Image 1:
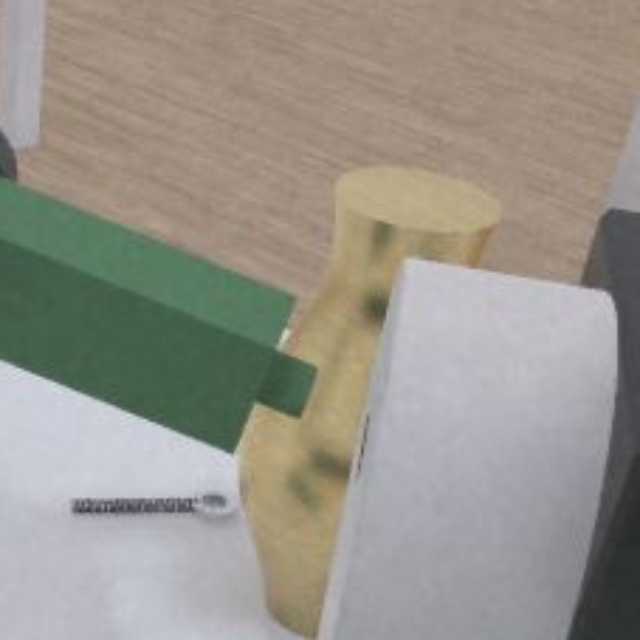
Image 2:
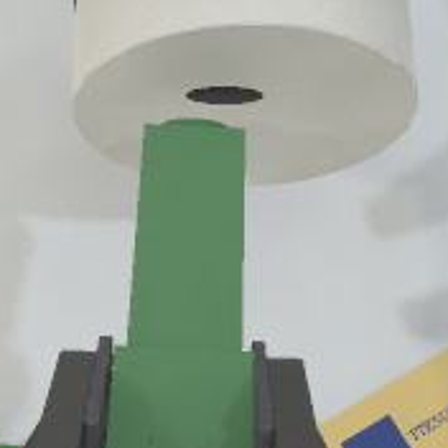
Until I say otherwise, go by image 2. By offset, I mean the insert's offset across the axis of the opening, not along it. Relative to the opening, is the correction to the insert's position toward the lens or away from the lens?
Away from the lens
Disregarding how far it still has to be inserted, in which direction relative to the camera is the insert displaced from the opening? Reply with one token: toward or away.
toward
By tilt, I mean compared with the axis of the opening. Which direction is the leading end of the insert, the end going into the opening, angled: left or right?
right
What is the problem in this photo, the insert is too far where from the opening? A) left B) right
A
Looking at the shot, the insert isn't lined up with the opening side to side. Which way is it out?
Left
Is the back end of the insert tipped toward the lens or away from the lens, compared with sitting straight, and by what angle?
Toward the lens, 11.7°
